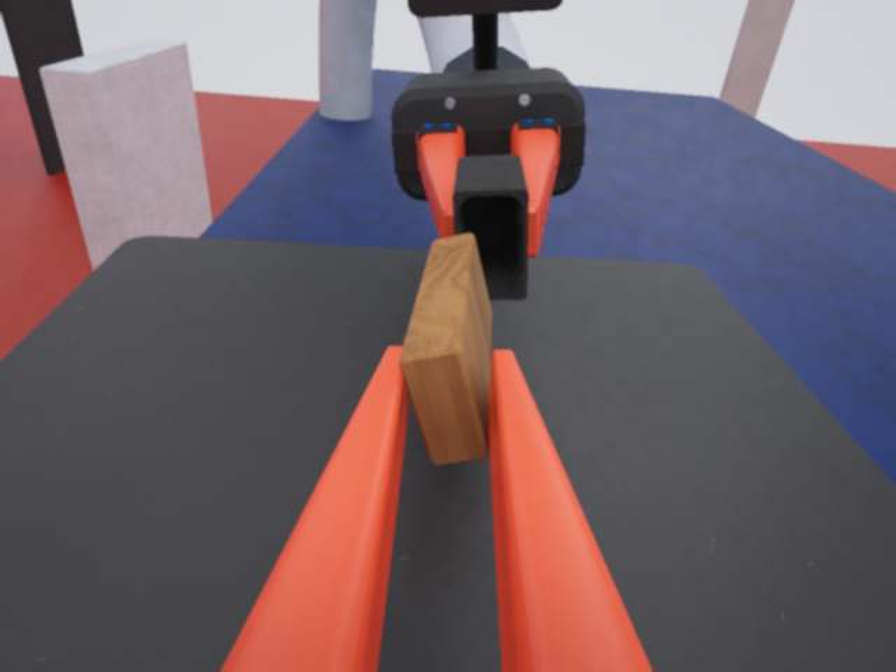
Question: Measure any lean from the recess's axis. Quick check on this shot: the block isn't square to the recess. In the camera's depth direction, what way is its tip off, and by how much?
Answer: Away from the camera, 2°
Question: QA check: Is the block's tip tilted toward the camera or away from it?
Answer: The tip is tilted 2° away from the camera.
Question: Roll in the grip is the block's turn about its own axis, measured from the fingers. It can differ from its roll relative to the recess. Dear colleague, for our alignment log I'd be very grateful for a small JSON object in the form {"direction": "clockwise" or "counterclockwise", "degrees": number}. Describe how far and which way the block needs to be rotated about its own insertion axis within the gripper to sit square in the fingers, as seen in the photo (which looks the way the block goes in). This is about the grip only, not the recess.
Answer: {"direction": "clockwise", "degrees": 15}
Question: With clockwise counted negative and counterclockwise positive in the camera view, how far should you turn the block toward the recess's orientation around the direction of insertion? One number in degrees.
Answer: -11°
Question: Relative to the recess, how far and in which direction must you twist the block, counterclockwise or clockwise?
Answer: Twist it 11° clockwise.
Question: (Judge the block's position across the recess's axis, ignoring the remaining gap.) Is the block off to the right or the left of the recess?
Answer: It's off to the left.
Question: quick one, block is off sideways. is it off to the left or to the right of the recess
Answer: to the left
